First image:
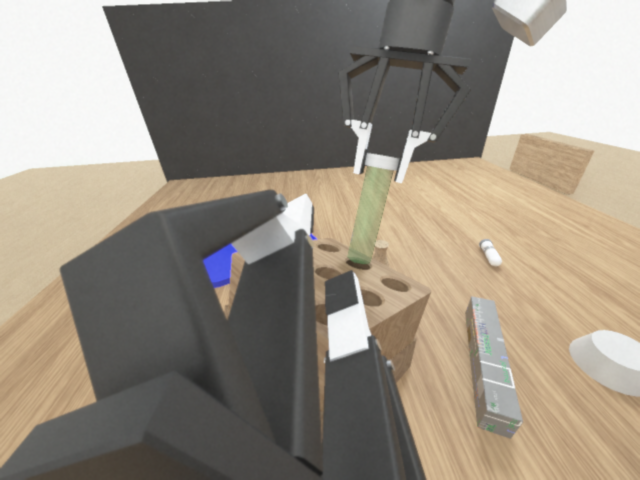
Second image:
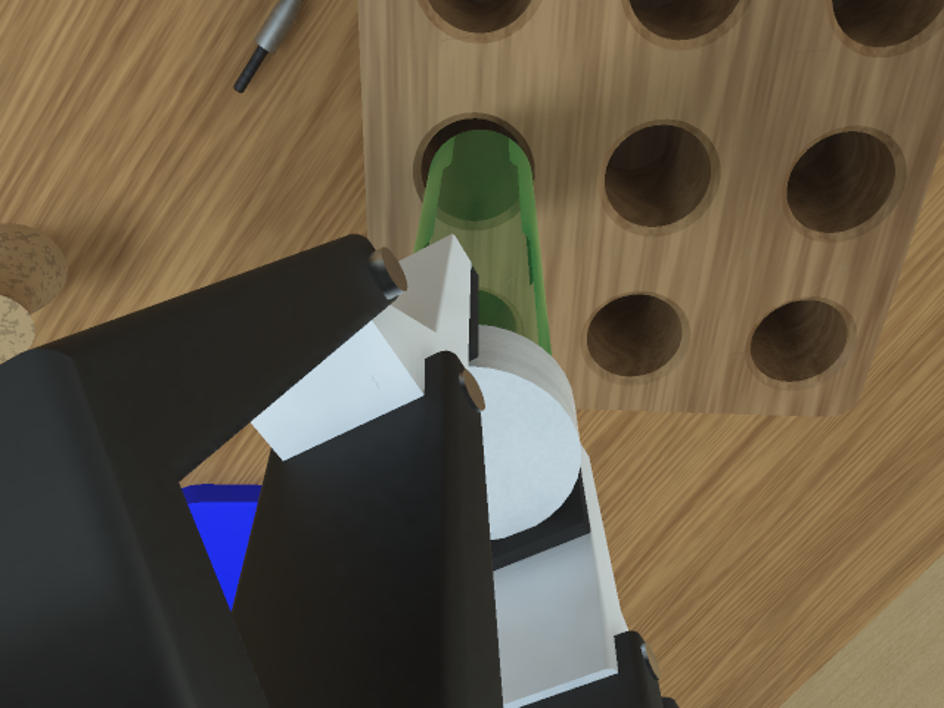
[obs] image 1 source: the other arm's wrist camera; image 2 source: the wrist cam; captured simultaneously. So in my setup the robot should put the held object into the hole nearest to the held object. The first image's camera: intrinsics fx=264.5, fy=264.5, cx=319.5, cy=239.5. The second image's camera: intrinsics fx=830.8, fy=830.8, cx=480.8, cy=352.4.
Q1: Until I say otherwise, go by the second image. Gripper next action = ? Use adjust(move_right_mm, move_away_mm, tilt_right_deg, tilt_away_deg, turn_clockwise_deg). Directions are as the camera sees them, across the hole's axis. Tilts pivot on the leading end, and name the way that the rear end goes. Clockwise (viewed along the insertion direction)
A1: adjust(-1.7, 0.4, 0, -1, 0)
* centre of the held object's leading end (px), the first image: [358, 259]
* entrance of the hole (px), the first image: [358, 263]
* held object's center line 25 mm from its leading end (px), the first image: [363, 238]
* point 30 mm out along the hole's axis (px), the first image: [364, 238]
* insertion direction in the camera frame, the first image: [-0.18, 0.92, 0.34]
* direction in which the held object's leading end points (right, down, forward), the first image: [-0.17, 0.93, 0.33]
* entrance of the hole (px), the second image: [473, 173]
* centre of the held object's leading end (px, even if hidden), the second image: [480, 179]
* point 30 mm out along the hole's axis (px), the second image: [471, 217]
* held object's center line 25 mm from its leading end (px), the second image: [478, 218]
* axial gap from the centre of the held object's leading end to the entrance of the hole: 5.1 mm
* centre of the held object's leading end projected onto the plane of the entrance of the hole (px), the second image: [480, 172]
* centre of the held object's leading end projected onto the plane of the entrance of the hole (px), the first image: [357, 263]
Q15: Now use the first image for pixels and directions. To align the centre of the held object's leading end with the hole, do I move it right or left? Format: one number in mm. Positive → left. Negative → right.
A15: -0.6
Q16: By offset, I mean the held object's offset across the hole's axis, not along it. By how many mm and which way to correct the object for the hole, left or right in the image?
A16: 0.6 mm right
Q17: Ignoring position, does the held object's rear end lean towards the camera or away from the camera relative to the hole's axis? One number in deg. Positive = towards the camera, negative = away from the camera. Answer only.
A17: -1
